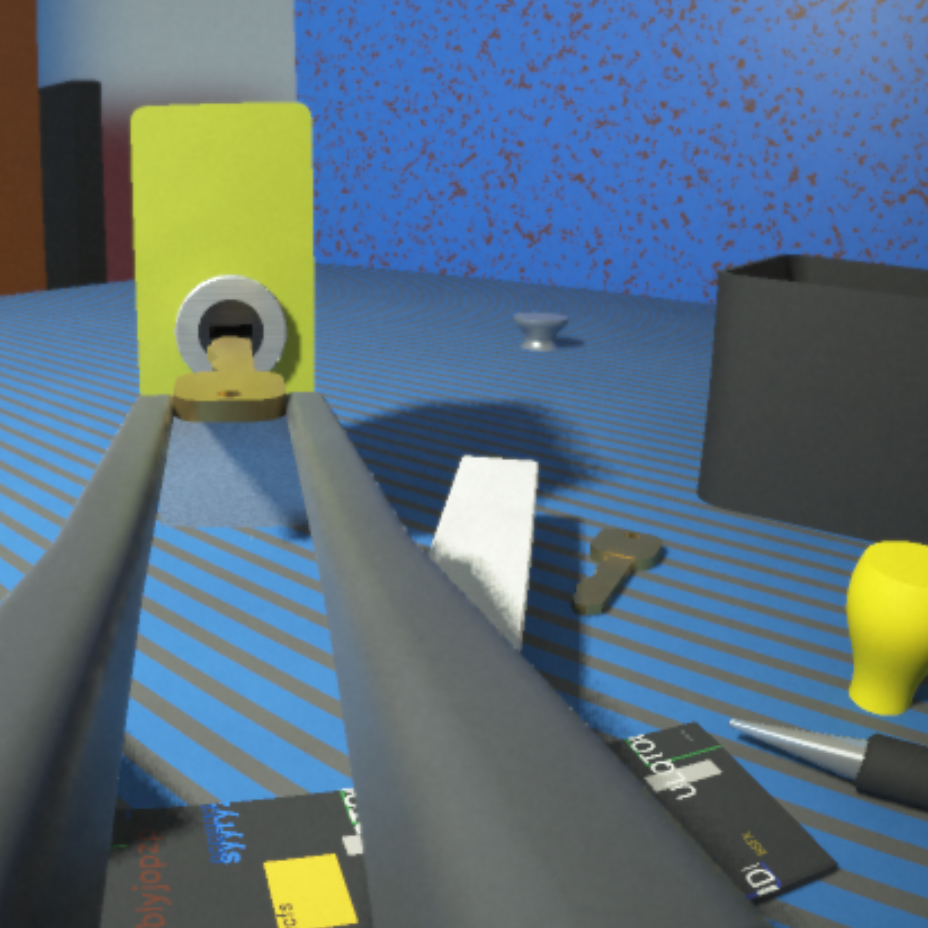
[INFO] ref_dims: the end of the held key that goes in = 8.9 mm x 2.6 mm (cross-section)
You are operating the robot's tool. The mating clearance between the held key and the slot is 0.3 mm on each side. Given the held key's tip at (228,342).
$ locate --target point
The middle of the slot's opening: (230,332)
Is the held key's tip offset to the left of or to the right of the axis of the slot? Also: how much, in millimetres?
0 mm
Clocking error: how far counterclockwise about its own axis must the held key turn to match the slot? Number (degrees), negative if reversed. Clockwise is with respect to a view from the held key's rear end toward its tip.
0
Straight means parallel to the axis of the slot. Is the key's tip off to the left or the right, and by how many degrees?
The left, 3°
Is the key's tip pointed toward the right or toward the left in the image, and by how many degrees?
Toward the left, 3°
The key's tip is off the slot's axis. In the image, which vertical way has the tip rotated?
Up
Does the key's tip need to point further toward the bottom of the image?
Yes
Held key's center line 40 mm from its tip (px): (229,394)
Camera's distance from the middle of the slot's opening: 19.9 cm
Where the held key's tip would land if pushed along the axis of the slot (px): (231,332)
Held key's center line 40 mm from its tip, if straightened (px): (218,386)
